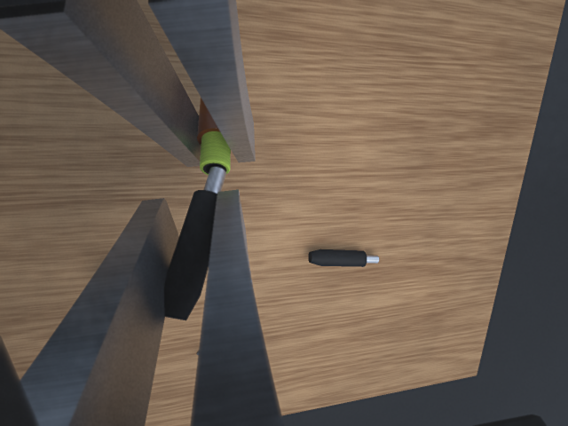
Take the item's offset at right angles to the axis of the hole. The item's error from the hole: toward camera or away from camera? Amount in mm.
Toward camera, 1 mm.
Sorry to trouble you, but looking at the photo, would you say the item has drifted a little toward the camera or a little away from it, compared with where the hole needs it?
toward
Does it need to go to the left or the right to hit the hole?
left
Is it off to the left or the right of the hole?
right
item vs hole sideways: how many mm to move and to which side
1 mm, left
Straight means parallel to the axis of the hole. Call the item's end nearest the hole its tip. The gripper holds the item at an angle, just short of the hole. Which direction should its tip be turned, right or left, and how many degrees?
Left, 12.3 degrees
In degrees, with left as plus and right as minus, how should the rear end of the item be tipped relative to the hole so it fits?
-12.3°
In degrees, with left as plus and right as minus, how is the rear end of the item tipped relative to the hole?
+12.3°
